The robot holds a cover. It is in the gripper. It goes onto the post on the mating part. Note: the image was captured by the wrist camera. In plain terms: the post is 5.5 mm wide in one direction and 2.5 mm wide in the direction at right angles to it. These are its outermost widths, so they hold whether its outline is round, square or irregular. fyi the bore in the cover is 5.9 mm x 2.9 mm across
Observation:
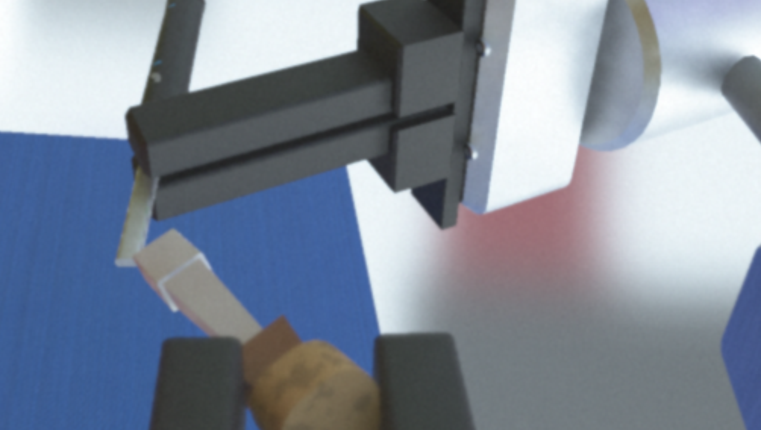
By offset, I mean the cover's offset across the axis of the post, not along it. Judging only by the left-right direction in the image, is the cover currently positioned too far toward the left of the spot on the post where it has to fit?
No
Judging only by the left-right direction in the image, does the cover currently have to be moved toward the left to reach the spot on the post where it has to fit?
Yes
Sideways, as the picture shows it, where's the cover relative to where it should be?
Too far right
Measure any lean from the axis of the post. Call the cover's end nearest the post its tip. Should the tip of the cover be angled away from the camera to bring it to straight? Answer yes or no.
no
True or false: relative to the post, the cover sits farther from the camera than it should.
False
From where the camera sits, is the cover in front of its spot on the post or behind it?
in front
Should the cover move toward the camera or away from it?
away
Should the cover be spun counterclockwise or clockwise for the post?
Clockwise
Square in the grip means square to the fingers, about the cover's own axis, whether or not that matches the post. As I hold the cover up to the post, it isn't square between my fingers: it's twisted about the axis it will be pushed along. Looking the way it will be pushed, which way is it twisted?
Counterclockwise
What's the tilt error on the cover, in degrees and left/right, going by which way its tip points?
21° left
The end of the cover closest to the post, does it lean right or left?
It leans left.
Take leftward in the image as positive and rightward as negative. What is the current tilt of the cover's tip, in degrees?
21°
